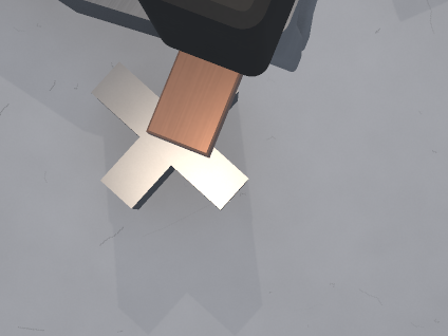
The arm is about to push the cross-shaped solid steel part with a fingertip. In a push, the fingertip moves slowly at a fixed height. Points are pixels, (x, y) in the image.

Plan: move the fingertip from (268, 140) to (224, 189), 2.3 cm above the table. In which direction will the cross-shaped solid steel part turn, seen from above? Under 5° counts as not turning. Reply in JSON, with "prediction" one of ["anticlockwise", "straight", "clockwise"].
{"prediction": "clockwise"}
